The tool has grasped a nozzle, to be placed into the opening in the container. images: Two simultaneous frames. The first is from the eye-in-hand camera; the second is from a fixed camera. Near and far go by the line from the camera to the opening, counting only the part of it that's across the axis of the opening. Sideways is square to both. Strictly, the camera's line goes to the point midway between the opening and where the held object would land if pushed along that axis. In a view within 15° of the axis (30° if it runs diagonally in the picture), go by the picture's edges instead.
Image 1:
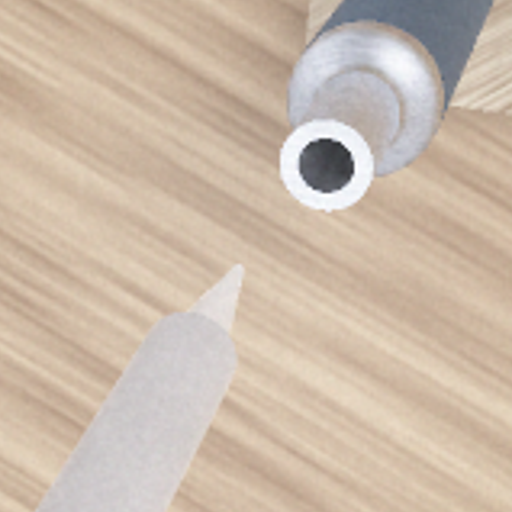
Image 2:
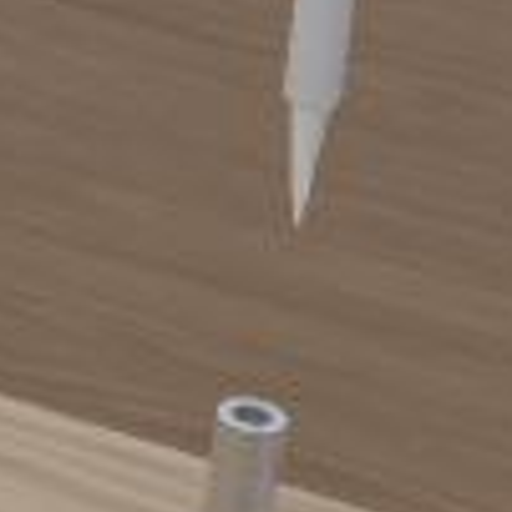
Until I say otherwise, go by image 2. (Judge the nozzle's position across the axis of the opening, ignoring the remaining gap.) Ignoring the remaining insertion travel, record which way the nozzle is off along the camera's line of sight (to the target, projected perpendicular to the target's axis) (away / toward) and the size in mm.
Away, 0.7 mm

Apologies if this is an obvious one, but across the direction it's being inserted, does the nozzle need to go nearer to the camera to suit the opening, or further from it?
nearer

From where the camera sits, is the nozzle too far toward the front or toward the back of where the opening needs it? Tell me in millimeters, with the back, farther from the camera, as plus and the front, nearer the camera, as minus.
+0.7 mm

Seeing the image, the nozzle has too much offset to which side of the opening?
The right
